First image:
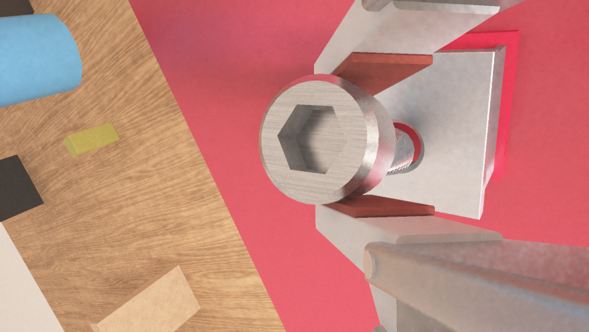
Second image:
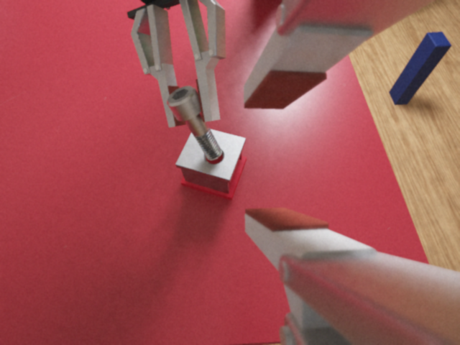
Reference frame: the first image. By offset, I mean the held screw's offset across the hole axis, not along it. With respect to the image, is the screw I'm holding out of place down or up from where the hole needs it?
down
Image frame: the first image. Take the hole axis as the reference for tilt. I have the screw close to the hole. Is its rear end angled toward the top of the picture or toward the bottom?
Top
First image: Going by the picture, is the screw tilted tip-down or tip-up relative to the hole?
tip-down
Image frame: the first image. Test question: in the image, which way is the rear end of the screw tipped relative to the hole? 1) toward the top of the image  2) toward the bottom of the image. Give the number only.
1
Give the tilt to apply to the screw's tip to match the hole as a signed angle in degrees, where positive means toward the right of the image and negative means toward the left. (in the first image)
+4°
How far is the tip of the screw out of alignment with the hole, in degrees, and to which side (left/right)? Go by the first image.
4 degrees, left
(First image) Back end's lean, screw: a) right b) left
a
